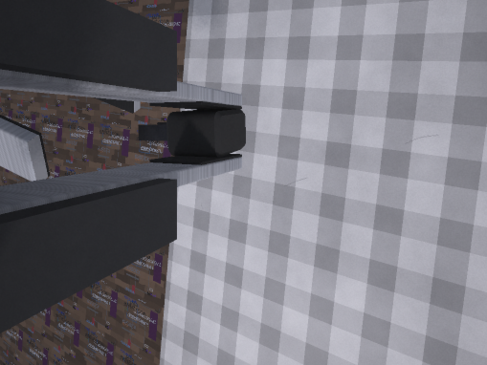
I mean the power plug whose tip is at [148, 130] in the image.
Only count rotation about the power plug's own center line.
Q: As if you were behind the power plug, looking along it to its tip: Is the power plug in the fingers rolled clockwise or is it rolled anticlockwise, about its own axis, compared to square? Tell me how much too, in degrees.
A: 5° anticlockwise

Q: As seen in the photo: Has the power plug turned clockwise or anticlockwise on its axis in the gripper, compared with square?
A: anticlockwise

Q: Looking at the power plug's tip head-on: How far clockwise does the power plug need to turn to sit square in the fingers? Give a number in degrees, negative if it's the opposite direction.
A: -5
